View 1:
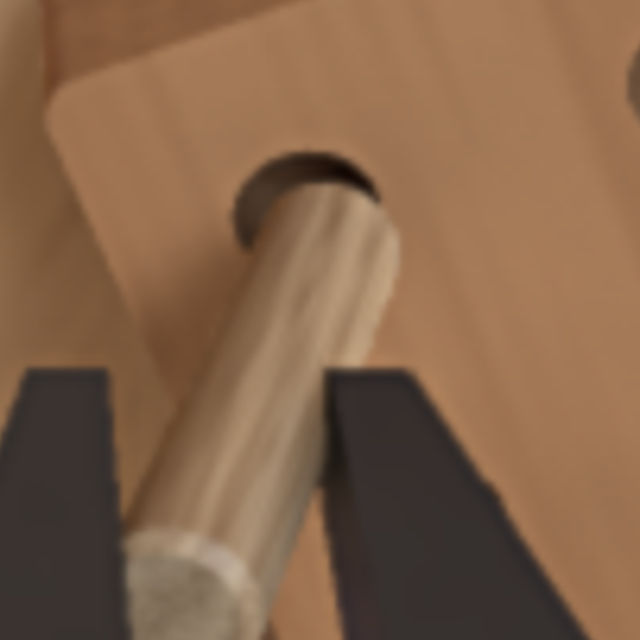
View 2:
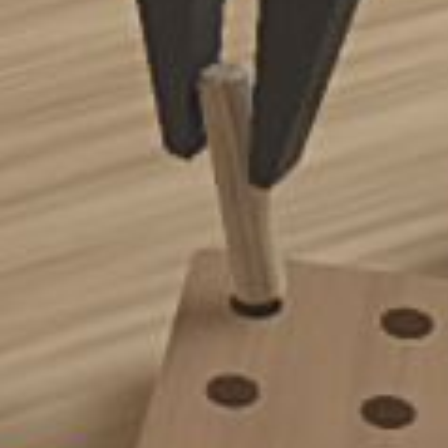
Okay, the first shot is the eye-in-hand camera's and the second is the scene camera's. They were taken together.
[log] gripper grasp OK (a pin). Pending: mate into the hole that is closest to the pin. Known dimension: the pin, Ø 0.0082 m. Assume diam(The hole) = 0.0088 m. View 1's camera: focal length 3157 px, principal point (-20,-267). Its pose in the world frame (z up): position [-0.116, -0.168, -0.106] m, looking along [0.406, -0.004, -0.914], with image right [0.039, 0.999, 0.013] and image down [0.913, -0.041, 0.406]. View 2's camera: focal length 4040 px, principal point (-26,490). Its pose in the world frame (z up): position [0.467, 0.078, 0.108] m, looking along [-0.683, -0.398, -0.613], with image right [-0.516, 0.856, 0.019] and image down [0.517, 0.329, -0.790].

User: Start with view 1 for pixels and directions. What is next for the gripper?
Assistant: Tilt the pin's rear end 16° right and 9° away from the camera, pivoting on its tip. Move the pin 1 mm left and 1 mm toward the camera. Then slide it straight in.
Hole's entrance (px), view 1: (306,214)
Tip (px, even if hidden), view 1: (333,240)
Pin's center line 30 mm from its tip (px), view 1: (216,515)
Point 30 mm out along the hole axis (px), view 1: (370,539)
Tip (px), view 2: (262,296)
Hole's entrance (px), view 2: (255,303)
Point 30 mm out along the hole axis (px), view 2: (267,145)
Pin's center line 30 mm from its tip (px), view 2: (230,121)
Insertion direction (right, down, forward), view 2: [-0.02, 0.79, 0.61]
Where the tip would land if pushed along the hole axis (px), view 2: (261,307)
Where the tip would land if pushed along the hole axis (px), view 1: (329,220)
